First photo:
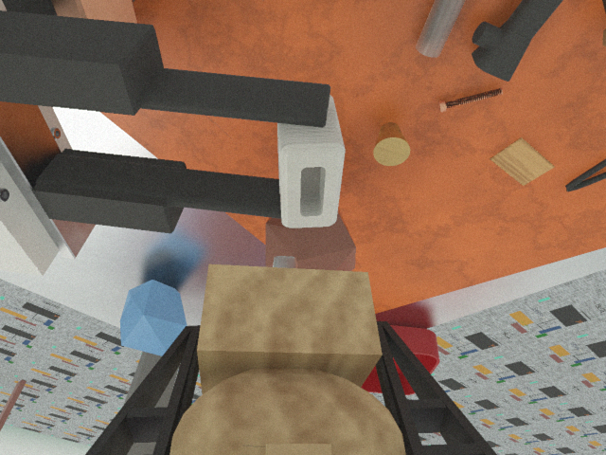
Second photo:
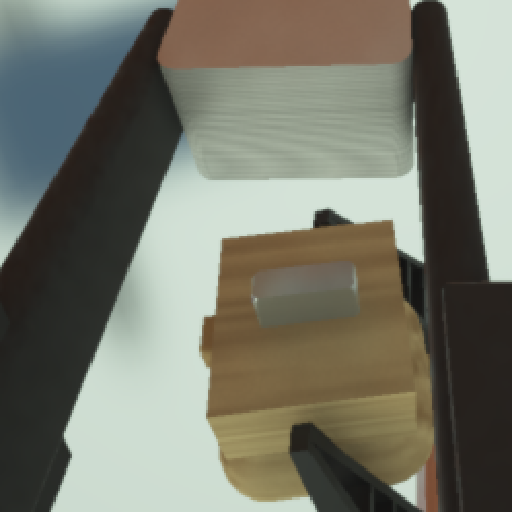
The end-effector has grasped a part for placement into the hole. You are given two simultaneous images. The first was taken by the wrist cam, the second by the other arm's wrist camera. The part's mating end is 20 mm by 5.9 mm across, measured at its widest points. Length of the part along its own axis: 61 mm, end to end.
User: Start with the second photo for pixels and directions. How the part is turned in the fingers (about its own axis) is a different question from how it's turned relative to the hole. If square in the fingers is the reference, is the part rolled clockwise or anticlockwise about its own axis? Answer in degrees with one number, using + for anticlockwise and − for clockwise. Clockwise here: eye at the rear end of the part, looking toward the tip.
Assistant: -7

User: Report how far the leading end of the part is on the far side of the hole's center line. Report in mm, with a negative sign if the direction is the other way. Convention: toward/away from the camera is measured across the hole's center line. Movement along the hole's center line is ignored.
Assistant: -9.6

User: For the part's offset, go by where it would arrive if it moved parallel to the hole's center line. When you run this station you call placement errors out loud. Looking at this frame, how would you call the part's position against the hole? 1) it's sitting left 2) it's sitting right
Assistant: 1

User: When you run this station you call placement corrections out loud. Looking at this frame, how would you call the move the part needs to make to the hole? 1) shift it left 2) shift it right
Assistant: 2

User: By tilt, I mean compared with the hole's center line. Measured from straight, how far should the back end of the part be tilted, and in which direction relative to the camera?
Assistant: 2°, away from the camera

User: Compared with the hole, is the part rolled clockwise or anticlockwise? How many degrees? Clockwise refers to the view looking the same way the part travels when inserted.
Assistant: Clockwise, 7°

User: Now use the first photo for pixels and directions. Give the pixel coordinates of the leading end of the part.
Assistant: [281, 276]

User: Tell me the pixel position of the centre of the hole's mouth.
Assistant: [312, 193]

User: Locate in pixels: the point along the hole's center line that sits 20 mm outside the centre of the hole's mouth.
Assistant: [318, 242]

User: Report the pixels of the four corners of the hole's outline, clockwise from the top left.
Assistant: [301, 167], [326, 166], [322, 215], [299, 216]

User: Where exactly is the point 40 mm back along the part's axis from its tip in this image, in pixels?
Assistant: [282, 434]

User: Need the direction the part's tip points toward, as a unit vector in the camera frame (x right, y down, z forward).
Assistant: [-0.04, -0.75, 0.66]

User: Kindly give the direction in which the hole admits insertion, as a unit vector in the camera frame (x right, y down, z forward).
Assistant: [-0.08, -0.75, 0.66]

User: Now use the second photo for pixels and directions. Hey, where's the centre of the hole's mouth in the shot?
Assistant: [311, 138]

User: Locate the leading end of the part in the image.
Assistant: [303, 279]

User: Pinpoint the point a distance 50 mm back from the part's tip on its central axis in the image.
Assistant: [327, 393]

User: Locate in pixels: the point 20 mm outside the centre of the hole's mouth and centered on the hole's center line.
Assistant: [323, 203]

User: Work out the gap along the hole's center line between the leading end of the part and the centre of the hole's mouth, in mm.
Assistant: 28.3 mm

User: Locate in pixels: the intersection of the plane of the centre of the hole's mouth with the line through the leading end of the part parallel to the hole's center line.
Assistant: [282, 192]

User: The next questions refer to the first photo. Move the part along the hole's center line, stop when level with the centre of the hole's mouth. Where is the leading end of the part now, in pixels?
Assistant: [277, 203]

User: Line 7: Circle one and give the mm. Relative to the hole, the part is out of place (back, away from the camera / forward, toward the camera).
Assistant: Back, away from the camera, 3.1 mm

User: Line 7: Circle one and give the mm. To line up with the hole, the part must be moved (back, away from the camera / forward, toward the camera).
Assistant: Forward, toward the camera, 3.1 mm
